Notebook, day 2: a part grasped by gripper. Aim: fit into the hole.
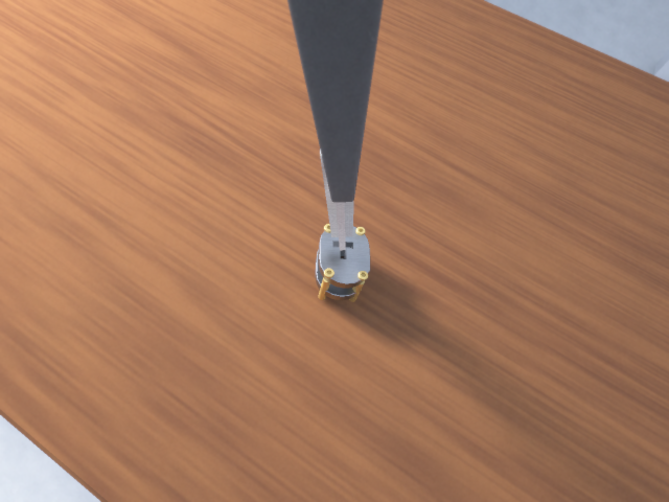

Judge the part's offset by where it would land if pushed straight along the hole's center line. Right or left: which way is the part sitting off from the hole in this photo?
left
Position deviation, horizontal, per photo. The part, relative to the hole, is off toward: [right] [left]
Left
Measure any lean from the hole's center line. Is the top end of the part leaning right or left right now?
Left
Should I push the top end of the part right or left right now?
Right
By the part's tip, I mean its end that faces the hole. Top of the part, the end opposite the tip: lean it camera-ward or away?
Away
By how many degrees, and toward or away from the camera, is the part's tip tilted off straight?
19 degrees, away from the camera.
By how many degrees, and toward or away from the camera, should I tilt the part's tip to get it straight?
19 degrees, toward the camera.
